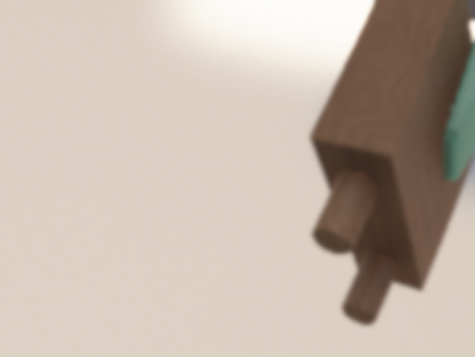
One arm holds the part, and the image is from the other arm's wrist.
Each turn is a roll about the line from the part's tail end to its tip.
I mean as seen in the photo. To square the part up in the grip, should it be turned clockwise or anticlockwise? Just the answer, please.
clockwise

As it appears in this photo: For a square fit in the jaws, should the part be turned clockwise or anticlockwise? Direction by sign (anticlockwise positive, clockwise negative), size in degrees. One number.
-7

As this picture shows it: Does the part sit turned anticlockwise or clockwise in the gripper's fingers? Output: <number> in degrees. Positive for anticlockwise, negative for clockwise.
7

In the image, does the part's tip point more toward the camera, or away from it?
toward
